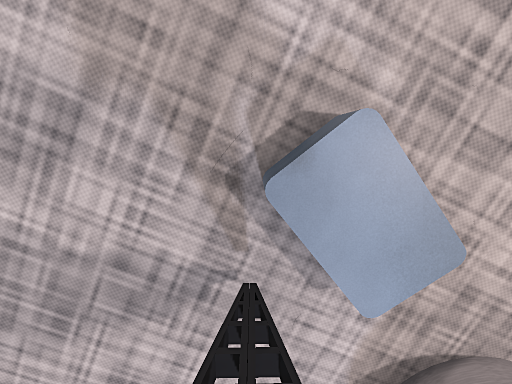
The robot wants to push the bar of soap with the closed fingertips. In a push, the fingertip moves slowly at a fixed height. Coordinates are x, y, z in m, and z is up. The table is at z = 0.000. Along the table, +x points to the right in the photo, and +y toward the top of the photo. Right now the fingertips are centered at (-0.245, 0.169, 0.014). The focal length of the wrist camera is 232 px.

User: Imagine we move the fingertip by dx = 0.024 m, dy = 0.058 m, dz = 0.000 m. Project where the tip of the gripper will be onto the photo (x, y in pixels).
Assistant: (299, 181)

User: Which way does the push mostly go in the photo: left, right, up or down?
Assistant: up

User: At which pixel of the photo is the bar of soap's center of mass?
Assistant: (356, 215)

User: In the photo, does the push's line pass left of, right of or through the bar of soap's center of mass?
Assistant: Left of it

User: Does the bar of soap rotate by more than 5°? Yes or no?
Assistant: Yes

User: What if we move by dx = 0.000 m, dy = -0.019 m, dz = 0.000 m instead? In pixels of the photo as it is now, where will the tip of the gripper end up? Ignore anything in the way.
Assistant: (249, 317)

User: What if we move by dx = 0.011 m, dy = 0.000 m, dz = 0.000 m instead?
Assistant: (270, 287)
